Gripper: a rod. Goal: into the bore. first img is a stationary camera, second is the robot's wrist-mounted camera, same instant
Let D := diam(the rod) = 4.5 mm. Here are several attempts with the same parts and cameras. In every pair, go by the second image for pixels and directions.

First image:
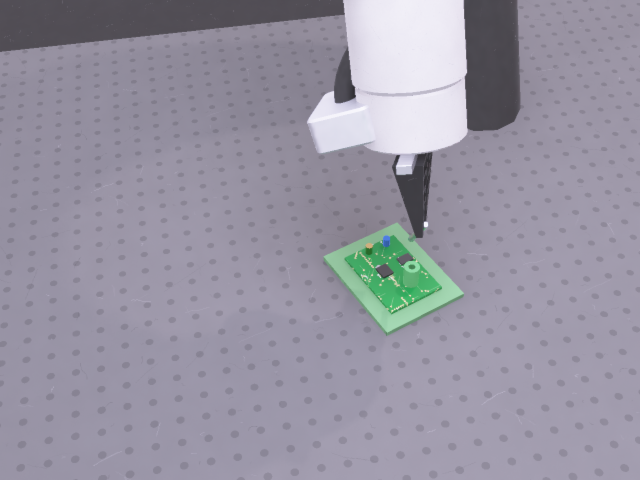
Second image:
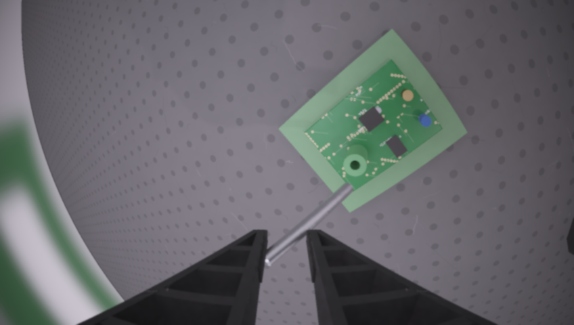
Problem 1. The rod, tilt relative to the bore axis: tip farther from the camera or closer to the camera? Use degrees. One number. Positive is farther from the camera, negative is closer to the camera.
-19
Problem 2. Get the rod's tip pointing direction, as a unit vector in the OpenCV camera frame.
[0.71, -0.47, 0.52]
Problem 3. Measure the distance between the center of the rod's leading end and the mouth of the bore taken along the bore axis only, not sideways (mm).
28.0 mm

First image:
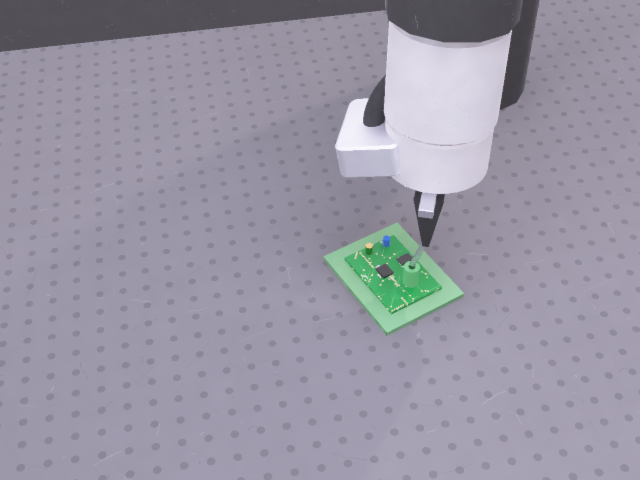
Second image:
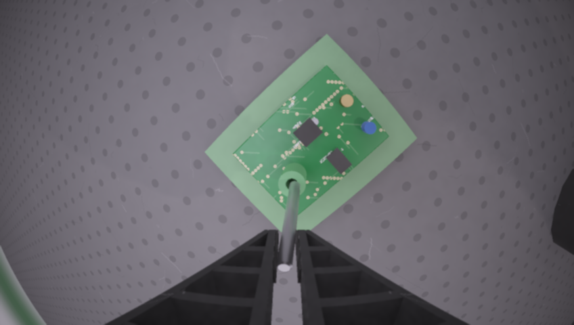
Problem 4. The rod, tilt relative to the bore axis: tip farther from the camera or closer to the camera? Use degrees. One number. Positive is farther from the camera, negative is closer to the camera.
-16
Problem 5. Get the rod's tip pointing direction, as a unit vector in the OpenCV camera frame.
[0.10, -0.47, 0.88]
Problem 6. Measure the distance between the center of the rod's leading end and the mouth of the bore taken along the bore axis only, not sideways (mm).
0.8 mm

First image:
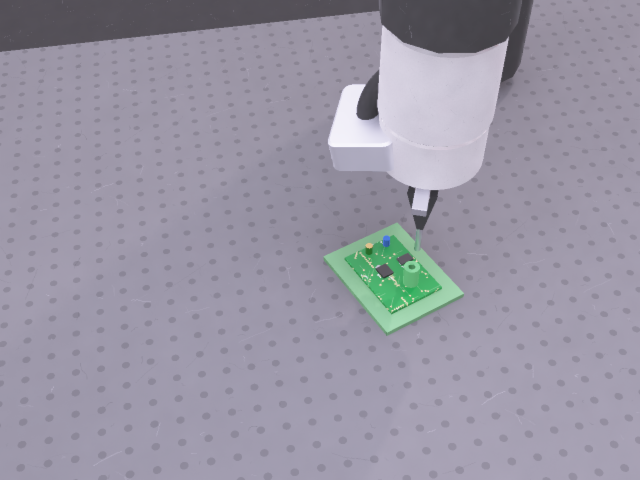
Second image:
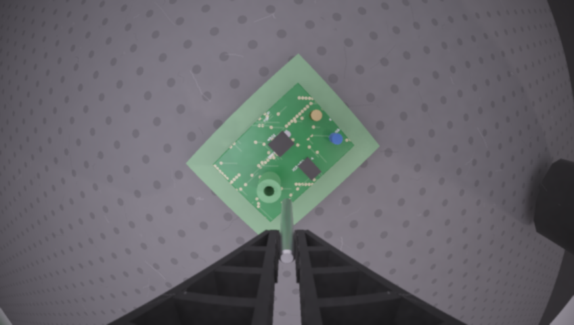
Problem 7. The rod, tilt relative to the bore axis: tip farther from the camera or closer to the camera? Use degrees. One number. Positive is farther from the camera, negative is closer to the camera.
-1
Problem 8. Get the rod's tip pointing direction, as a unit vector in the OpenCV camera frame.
[0.00, -0.19, 0.98]
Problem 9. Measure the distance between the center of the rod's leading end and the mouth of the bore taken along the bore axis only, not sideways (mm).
10.1 mm

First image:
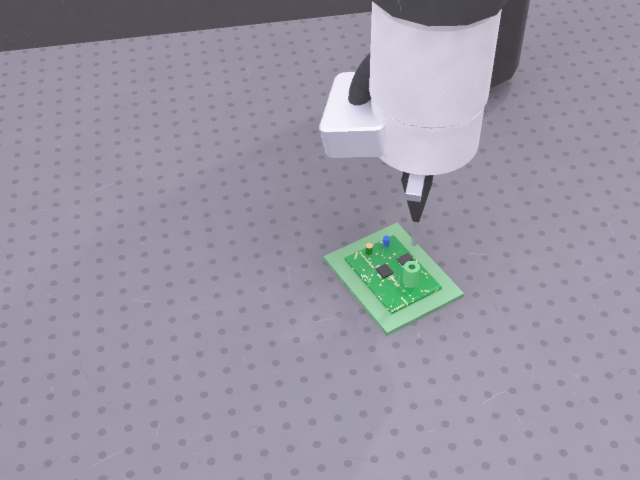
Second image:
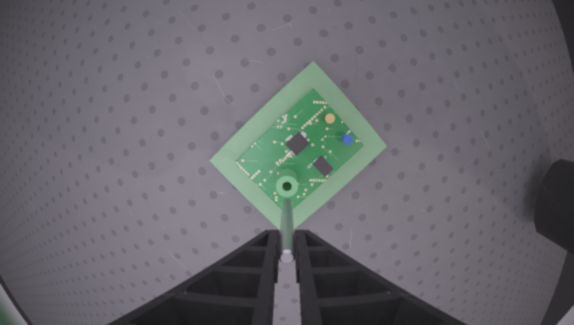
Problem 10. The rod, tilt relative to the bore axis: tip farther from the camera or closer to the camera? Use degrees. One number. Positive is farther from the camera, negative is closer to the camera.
0
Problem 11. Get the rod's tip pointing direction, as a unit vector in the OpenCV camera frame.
[0.00, -0.19, 0.98]
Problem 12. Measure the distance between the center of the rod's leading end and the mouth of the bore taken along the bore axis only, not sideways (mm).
23.3 mm

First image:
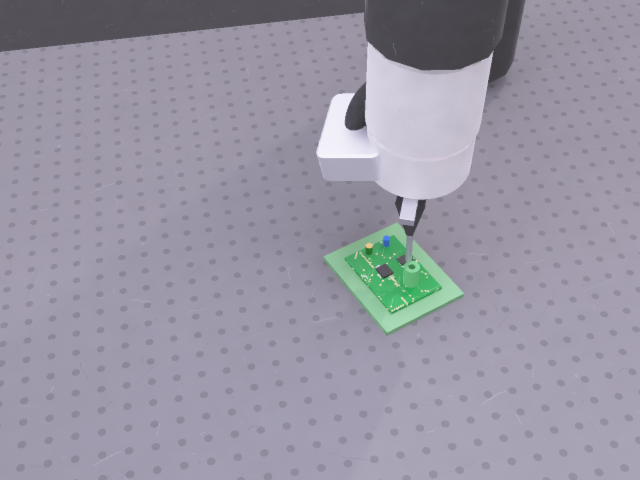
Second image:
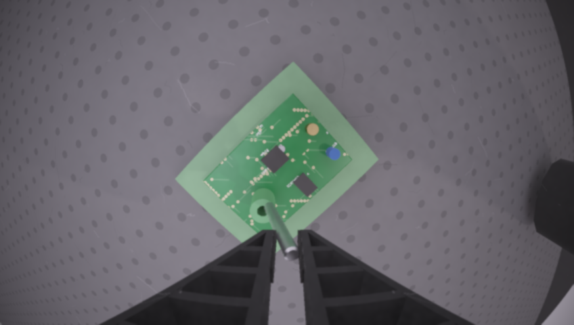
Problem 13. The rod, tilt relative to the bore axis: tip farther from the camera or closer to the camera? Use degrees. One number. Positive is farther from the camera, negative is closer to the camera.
3
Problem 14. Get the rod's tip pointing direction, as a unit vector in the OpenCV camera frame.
[-0.21, -0.14, 0.97]
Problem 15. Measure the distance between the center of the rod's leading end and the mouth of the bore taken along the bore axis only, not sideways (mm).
2.3 mm
